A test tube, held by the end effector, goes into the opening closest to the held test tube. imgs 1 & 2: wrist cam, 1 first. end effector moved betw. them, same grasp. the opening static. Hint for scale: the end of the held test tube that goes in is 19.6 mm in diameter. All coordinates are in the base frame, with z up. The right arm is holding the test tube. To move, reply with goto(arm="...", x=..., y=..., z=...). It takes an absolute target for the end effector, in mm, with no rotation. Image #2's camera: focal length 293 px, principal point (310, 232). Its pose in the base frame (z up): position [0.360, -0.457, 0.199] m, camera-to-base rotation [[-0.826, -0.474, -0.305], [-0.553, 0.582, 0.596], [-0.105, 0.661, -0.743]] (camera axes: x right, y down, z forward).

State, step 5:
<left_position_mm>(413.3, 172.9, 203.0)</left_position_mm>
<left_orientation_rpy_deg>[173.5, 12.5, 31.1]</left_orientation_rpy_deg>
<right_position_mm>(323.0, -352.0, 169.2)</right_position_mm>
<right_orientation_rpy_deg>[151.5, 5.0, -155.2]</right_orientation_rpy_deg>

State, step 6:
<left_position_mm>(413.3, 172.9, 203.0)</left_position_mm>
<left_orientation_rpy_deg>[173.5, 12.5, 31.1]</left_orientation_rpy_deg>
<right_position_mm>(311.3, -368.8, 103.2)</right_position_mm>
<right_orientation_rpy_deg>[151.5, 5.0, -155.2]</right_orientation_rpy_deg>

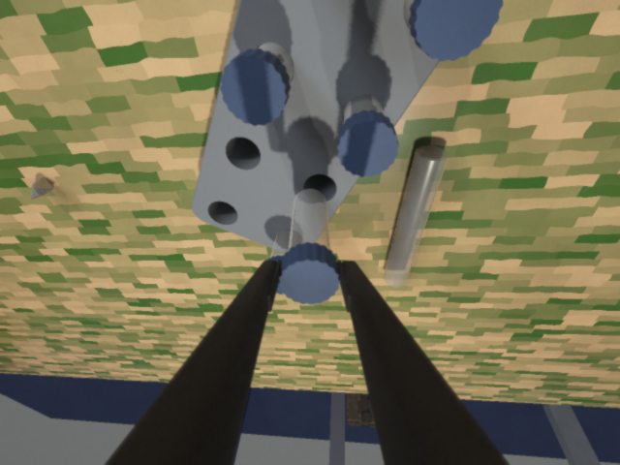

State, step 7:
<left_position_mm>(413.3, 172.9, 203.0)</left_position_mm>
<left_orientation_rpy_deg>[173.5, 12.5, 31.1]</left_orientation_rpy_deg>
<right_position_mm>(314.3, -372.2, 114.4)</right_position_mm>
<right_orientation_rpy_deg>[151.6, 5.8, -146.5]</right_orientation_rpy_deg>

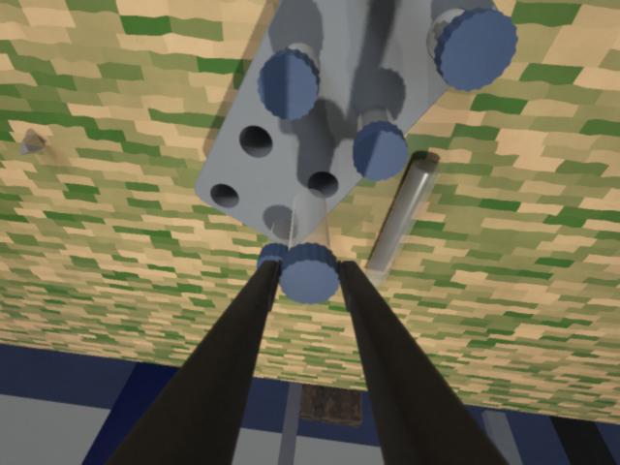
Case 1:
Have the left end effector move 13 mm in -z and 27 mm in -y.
goto(arm="left", x=413.3, y=145.9, z=190.0)
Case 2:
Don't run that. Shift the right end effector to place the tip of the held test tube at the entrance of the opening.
goto(arm="right", x=309.2, y=-376.1, z=94.8)
